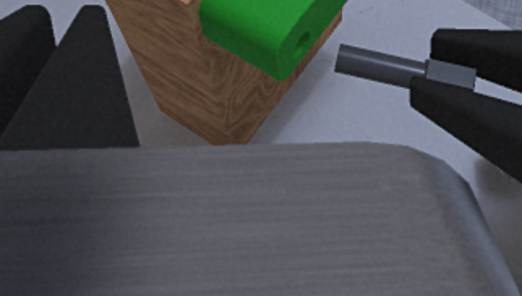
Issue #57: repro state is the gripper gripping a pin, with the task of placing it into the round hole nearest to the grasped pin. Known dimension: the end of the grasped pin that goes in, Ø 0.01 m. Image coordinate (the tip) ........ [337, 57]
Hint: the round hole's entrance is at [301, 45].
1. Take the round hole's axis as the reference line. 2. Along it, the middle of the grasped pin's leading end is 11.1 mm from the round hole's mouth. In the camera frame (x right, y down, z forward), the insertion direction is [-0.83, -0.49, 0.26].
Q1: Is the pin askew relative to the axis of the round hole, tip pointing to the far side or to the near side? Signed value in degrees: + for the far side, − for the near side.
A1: -12
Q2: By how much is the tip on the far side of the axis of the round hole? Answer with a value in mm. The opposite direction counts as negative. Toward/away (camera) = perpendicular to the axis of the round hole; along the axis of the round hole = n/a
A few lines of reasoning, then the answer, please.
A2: Tip at [337, 57], round hole at [301, 45]
Gap along the axis ≈ 11.1 mm
Pushed straight in, it lands at [310, 42]
Its miss has a component of 6.3 px to the far side
Scale that way ≈ 0.88 px/mm
Offset = 6.3 / 0.88 = 7.2 mm
Answer: 7.2
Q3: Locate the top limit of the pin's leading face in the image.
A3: [340, 43]
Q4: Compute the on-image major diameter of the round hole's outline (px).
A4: 31 px
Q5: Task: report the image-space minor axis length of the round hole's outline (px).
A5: 9 px
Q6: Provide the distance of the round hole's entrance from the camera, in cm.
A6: 21.3 cm
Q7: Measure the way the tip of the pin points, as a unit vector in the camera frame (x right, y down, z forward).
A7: [-0.97, -0.23, 0.07]
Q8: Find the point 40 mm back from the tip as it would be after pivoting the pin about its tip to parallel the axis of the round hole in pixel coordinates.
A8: [441, 116]
